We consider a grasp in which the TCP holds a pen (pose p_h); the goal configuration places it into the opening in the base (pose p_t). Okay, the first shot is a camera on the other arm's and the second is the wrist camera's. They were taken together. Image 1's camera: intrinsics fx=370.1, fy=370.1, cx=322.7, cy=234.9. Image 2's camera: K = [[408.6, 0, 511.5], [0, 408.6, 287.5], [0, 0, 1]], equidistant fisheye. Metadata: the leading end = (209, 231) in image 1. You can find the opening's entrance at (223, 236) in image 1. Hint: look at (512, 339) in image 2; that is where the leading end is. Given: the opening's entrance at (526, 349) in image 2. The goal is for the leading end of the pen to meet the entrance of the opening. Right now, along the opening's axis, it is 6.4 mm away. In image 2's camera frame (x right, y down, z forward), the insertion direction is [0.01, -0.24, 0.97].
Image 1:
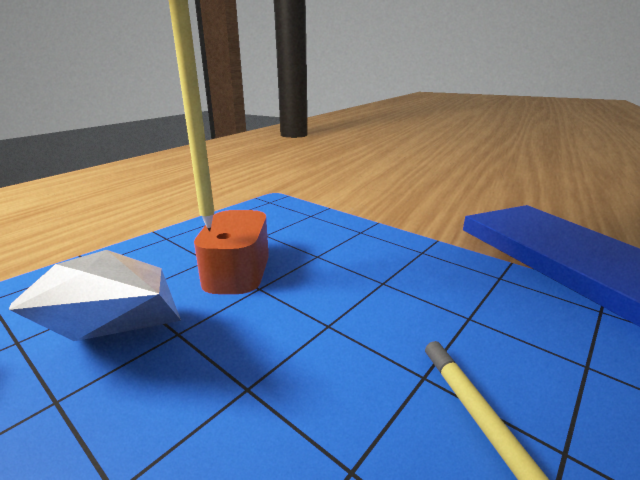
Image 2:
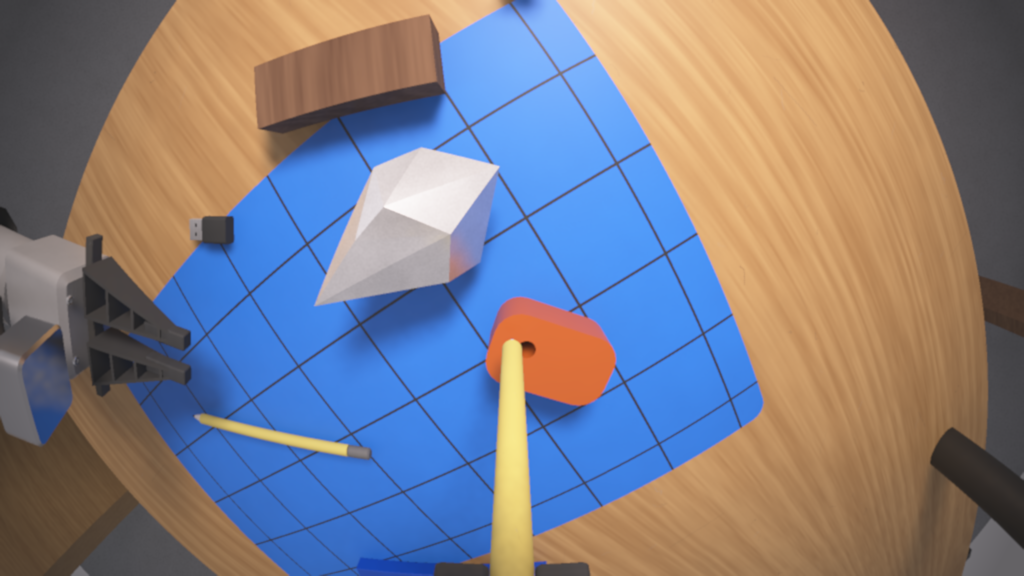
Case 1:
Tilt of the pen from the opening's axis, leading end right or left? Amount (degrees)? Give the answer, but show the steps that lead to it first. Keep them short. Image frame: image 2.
Leading end at (512, 339)
50 mm back along its center line: (512, 401)
If it were straight, that would be at (510, 401)
The difference has a component of 1.2 px right
At about 3.49 px/mm, that's 1.2 / 3.49 = 0.3 mm
Its rear end leans asin(0.3 / 50) = 0° that way
Answer: 0°
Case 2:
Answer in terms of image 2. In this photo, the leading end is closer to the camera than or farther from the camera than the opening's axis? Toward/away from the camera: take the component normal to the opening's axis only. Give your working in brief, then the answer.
Image 2: leading end at (512, 339), opening at (526, 349)
Image 1: leading end at (209, 231), opening at (223, 236)
Let g be the gap along the axis, d the offset away from image 2's camera, and s the offset to the right in image 2
s ≈ -5.8 mm
In image 2 it looks -4.5 mm out along the axis: 0.38 g + 0.92 d + 0.04 s = -4.5
In image 1 it looks 3.3 mm out along the axis: 0.91 g + 0.03 d + 0.41 s = 3.3
Solving: g = 6.5 mm, d = -7.3 mm
Answer: Closer
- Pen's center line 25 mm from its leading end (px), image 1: (203, 185)
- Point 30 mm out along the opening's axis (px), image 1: (217, 183)
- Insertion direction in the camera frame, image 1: [-0.01, 0.91, 0.42]
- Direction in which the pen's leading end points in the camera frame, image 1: [0.00, 0.91, 0.42]
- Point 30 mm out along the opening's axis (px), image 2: (528, 381)
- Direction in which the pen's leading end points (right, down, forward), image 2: [0.00, -0.24, 0.97]
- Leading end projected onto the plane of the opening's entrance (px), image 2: (512, 334)
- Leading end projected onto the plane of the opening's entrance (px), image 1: (211, 242)
